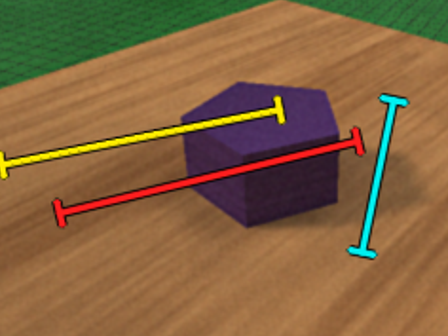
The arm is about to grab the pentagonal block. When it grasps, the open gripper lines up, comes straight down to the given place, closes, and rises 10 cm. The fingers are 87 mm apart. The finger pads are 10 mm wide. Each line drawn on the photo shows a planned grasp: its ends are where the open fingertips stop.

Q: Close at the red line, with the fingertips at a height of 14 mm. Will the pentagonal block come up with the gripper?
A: Yes.
